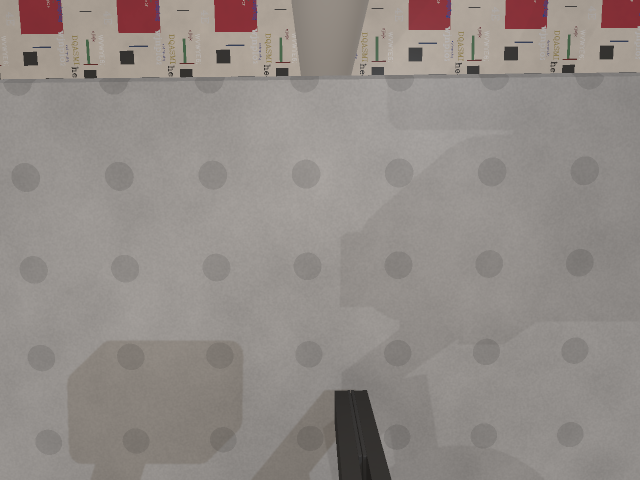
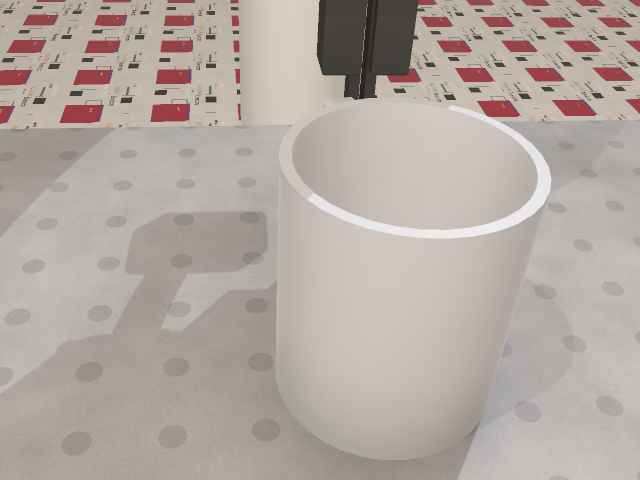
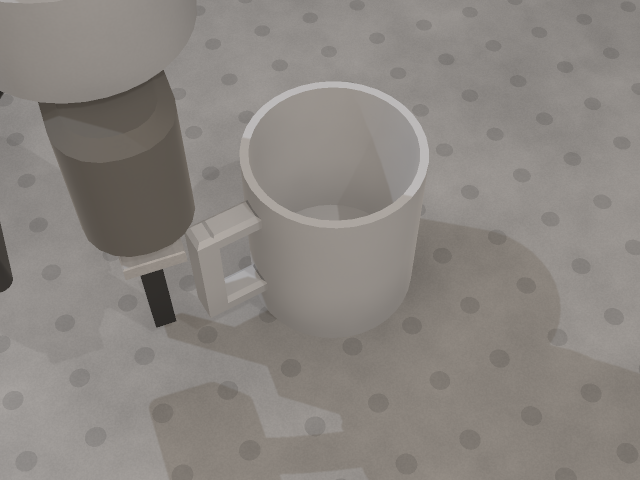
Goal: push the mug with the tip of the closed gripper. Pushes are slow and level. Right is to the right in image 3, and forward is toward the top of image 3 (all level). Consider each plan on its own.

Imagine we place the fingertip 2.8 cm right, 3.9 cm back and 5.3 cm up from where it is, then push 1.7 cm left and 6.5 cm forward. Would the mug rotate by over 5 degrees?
Yes.

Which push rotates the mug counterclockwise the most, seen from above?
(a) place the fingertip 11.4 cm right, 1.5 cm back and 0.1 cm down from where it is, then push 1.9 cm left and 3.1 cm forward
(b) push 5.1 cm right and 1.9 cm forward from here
(a)

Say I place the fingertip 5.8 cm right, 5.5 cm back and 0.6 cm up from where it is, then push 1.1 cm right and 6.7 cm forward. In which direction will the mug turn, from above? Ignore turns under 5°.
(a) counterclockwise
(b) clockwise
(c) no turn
c

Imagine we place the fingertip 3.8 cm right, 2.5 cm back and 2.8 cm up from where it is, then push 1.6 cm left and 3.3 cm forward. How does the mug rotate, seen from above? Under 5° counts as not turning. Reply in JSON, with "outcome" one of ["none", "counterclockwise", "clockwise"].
{"outcome": "clockwise"}
